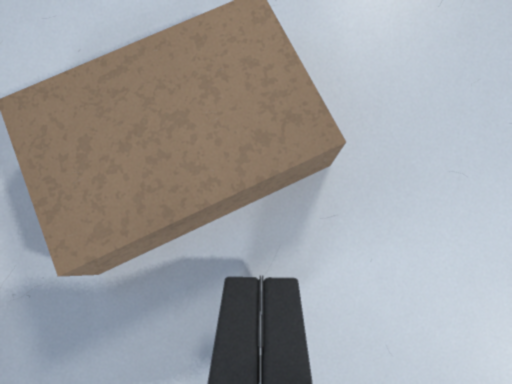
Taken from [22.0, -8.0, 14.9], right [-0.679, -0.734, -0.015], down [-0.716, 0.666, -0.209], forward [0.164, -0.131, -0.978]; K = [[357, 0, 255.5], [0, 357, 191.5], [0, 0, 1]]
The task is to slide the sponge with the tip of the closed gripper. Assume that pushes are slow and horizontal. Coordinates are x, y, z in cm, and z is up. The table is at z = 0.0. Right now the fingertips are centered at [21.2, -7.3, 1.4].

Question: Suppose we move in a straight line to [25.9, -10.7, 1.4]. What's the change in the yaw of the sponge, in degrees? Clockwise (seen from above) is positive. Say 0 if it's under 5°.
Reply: -21

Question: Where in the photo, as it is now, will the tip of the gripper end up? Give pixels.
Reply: [243, 146]

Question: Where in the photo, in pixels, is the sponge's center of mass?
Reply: [177, 135]

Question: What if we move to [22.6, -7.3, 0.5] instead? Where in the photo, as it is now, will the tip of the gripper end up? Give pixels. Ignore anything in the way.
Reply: [236, 269]

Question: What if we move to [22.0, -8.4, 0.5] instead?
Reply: [268, 260]

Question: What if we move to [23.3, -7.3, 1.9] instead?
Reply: [221, 255]
